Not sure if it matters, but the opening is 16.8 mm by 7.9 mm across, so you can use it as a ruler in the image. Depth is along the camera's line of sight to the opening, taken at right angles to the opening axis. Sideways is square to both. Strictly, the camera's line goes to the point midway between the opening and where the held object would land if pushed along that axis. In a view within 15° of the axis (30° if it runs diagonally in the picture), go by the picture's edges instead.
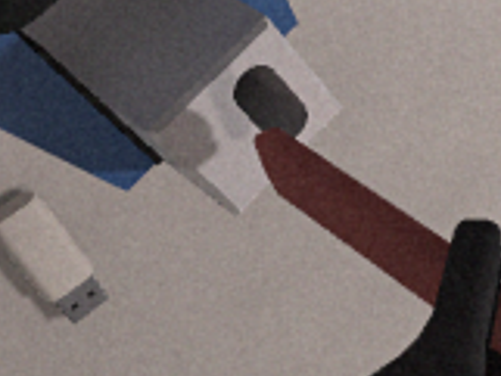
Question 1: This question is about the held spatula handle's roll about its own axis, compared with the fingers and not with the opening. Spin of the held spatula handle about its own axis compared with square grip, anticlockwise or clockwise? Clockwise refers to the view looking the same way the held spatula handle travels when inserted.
Anticlockwise
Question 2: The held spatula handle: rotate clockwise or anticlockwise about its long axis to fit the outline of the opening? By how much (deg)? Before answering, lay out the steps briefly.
Across its leading end, its midline runs from [258, 156] to [272, 148]
Matched to the opening, that would run from [260, 158] to [271, 146]
So it's rolled about 18° clockwise
Answer: Anticlockwise, 18°
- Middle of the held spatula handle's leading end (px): [265, 152]
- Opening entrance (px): [271, 105]
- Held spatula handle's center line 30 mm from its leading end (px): [380, 232]
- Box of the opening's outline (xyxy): [233, 65, 307, 143]
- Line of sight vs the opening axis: 39°
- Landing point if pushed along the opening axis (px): [244, 137]
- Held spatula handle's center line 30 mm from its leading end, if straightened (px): [380, 232]
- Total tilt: 0°
